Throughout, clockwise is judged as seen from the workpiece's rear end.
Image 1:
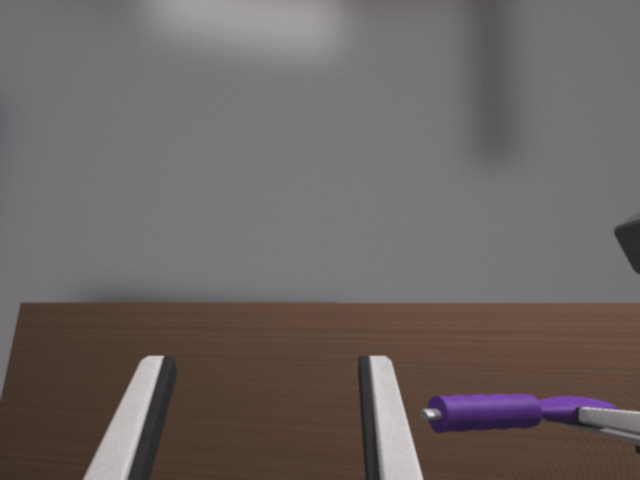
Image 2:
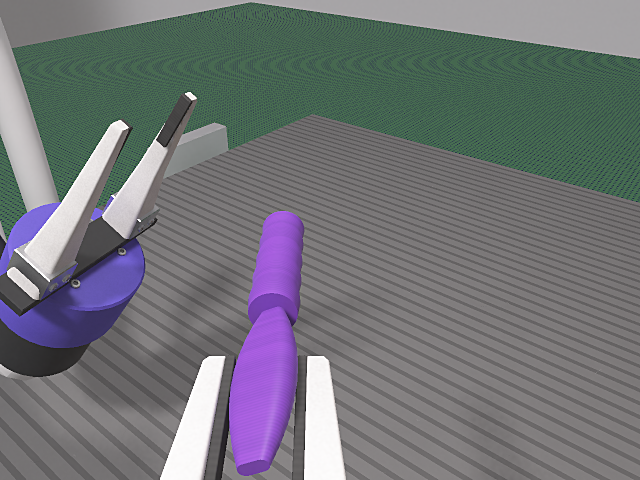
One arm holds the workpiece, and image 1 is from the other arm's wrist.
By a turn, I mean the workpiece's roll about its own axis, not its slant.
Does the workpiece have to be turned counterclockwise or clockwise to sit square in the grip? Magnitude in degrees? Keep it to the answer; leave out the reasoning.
Clockwise, 22°

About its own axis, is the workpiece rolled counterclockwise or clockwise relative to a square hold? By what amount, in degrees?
Counterclockwise, 22°
